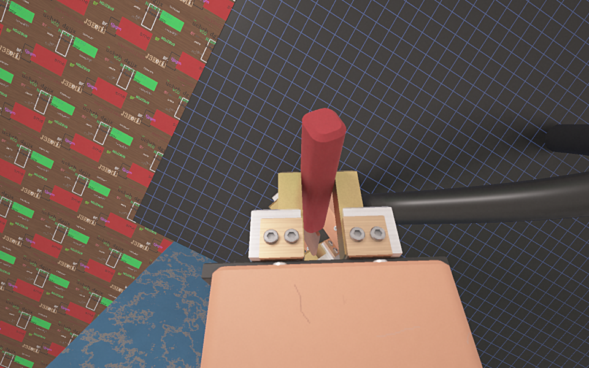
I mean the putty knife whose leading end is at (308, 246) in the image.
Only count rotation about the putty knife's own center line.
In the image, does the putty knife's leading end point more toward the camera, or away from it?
away
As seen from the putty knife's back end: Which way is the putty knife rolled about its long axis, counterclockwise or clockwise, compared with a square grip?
counterclockwise
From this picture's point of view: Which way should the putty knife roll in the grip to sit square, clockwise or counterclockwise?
clockwise
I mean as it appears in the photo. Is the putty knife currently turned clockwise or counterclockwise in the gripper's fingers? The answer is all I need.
counterclockwise
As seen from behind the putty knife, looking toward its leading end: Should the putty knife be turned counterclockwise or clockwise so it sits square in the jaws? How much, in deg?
23.0 deg clockwise
